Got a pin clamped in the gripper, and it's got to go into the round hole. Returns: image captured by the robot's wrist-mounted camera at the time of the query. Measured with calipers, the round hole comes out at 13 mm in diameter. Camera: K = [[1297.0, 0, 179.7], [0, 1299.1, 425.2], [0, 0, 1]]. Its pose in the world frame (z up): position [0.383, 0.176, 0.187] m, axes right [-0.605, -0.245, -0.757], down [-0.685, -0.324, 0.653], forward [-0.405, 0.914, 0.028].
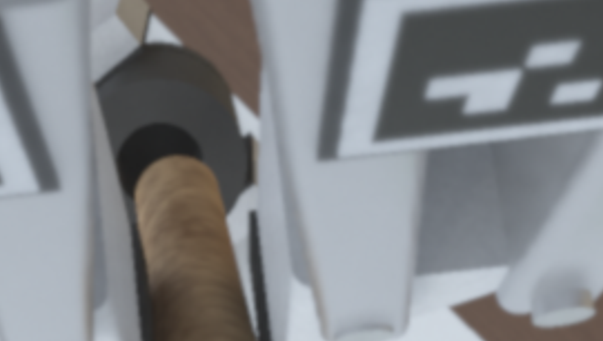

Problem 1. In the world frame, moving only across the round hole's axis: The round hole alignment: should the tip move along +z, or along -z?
+z
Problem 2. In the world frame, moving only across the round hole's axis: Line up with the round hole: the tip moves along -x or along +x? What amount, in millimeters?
1.2 mm +x
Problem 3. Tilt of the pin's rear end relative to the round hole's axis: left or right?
right
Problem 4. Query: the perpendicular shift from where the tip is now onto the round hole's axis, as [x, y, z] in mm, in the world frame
[1.2, 0.5, 1.7]
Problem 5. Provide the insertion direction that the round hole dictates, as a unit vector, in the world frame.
[0.00, 0.96, -0.27]
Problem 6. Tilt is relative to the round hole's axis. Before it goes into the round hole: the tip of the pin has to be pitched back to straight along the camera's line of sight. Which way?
Away from the lens
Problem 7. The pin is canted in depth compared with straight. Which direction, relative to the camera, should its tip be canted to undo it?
Away from the camera
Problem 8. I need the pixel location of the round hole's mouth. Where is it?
(160, 166)
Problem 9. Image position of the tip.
(176, 192)
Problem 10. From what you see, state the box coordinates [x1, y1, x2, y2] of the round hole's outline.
[115, 122, 204, 208]
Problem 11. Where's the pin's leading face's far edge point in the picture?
(178, 223)
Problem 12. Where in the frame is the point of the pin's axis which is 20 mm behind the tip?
(189, 257)
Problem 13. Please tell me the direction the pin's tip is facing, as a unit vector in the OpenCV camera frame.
[-0.08, -0.55, 0.83]
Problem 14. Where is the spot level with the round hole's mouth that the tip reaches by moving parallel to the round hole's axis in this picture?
(174, 165)
